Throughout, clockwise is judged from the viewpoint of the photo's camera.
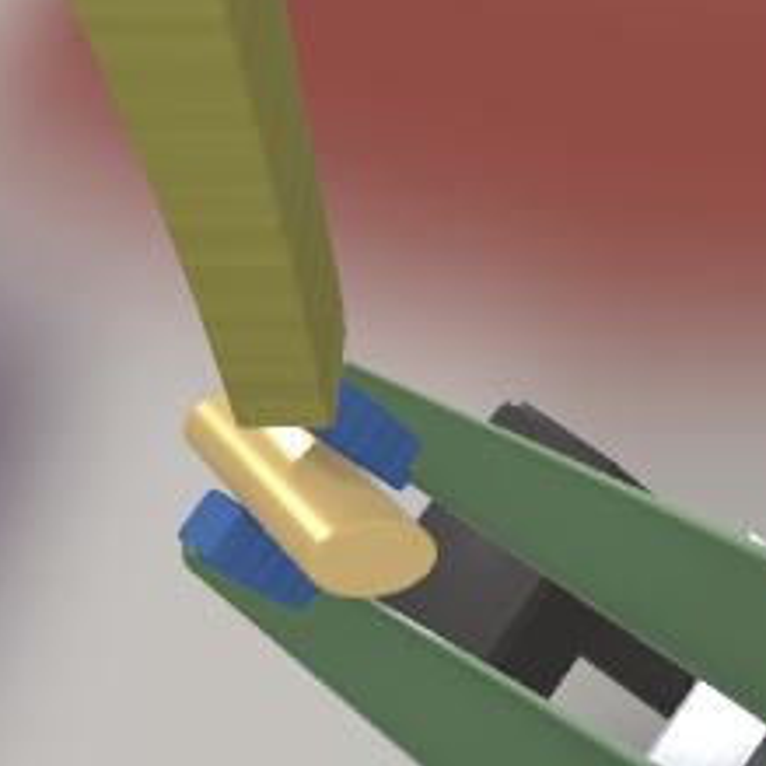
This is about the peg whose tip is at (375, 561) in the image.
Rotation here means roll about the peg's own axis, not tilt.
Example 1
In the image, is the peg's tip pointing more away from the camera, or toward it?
toward
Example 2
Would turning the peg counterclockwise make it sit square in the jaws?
no
